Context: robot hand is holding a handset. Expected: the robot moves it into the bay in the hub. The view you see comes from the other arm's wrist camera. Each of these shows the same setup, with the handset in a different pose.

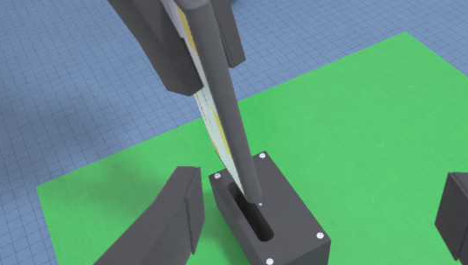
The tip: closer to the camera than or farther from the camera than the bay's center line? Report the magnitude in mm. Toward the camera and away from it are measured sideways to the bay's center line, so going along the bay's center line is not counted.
10.1 mm farther

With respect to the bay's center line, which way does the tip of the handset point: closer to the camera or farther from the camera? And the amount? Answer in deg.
2° farther
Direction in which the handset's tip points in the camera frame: [0.13, 0.52, 0.85]

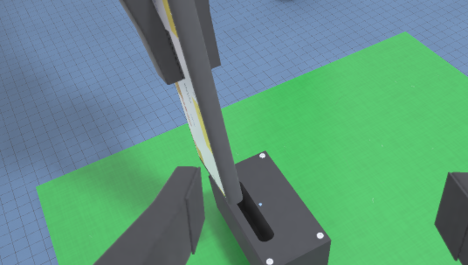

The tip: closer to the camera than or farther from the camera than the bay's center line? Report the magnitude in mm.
12.9 mm farther

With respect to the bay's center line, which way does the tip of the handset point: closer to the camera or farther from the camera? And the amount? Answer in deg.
7° closer
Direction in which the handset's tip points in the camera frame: [0.11, 0.64, 0.76]

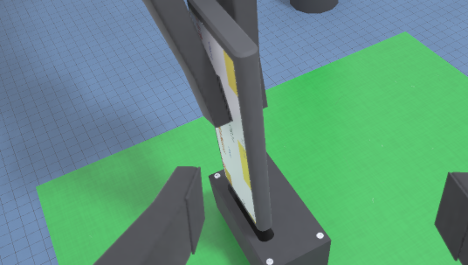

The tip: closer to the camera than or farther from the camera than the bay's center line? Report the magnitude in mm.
0.2 mm farther

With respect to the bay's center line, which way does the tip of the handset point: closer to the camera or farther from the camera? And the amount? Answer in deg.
0°
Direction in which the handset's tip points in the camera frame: [0.05, 0.56, 0.83]

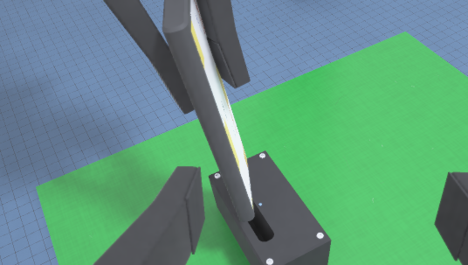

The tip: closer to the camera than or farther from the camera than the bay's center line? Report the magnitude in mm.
5.0 mm farther

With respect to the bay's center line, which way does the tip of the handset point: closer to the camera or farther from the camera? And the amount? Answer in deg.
4° closer
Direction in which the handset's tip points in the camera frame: [0.17, 0.58, 0.79]

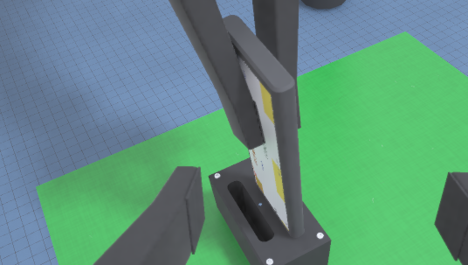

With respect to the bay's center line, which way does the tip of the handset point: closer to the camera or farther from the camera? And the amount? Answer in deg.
3° farther
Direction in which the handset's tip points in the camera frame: [0.10, 0.50, 0.86]

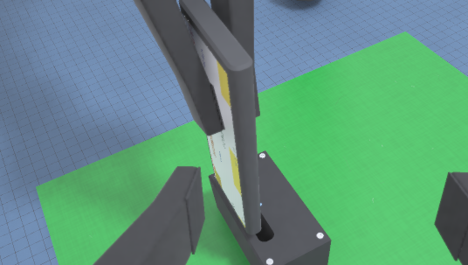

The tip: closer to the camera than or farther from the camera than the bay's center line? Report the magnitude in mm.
0.6 mm closer

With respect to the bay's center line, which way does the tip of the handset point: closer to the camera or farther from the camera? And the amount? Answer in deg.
2° farther
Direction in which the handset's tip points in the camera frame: [0.01, 0.53, 0.85]
